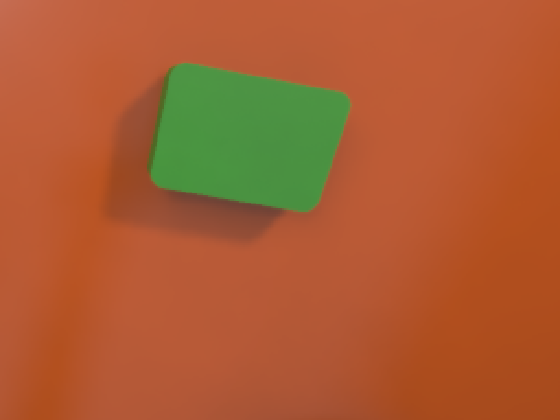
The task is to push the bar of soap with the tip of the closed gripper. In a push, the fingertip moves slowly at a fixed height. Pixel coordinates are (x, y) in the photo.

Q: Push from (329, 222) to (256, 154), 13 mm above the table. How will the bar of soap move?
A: It slides along with almost no turn.
